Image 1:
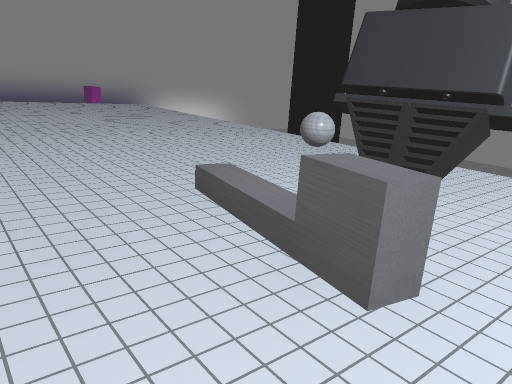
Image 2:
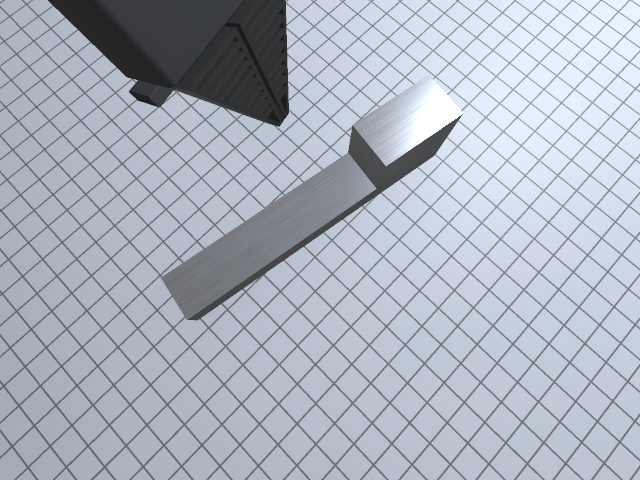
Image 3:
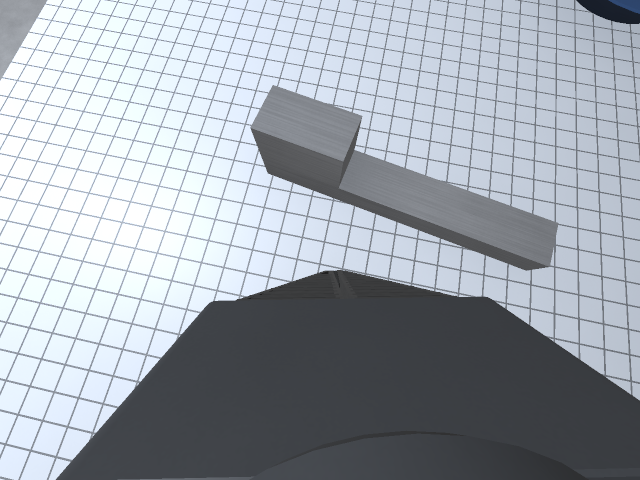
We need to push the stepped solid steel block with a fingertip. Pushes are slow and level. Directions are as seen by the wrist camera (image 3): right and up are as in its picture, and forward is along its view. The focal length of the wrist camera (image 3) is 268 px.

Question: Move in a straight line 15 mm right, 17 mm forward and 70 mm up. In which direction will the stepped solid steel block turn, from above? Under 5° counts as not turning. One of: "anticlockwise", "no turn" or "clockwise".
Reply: clockwise

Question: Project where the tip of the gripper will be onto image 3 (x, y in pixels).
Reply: (357, 162)

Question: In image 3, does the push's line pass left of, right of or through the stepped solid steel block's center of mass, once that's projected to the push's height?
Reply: Left of it
